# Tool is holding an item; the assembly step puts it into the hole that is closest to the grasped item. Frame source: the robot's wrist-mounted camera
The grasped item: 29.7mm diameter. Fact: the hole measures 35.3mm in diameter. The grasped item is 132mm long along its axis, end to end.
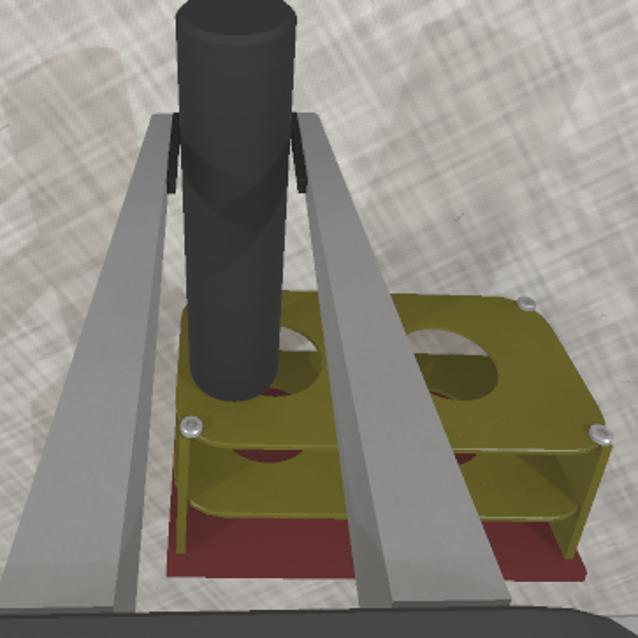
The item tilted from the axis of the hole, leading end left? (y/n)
No
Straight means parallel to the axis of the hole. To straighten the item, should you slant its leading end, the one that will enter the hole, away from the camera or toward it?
toward
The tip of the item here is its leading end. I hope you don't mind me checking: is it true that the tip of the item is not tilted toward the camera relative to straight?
Yes
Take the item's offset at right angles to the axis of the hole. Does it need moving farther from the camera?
Yes.
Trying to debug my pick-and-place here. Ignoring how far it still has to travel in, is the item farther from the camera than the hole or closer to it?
Closer
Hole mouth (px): (271, 356)
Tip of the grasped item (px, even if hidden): (233, 365)
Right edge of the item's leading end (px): (272, 368)
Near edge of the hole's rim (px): (269, 396)
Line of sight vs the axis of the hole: 47°
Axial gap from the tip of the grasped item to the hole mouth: 2.0 mm
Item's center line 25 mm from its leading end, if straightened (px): (237, 306)
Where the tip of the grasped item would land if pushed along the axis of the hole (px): (233, 370)
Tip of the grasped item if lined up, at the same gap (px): (271, 352)
